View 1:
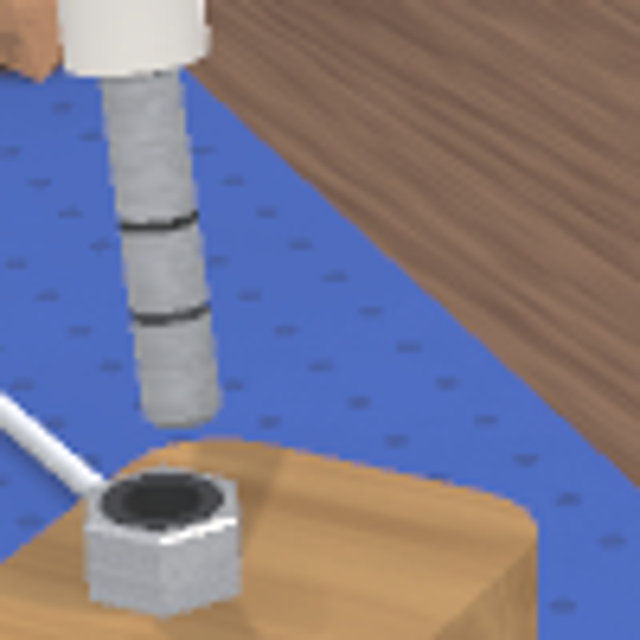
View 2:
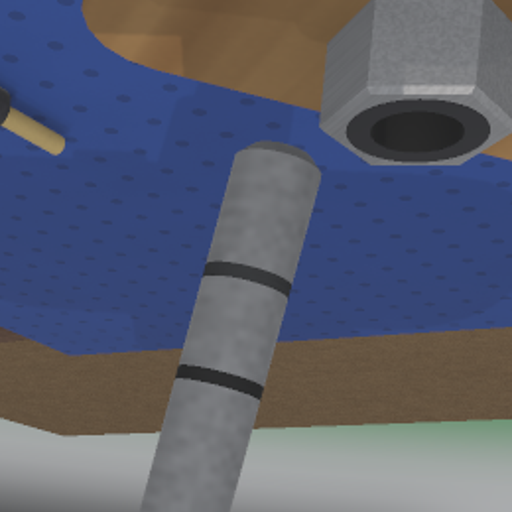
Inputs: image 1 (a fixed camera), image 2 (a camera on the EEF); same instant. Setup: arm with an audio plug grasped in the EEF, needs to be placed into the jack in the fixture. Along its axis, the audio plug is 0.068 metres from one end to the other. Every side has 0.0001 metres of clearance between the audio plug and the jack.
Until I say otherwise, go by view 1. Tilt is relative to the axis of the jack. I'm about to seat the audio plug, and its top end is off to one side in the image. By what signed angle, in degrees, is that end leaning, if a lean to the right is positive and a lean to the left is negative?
-4°
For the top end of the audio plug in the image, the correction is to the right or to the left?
right
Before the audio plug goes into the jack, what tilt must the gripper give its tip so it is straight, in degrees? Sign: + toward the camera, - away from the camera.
-10°
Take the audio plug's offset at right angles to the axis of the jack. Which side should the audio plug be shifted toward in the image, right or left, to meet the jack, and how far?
Left, 2 mm
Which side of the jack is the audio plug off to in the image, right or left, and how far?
Right, 2 mm
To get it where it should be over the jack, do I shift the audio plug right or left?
left
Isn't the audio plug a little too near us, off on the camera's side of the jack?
No
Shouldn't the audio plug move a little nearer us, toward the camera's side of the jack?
Yes
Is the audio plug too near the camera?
No
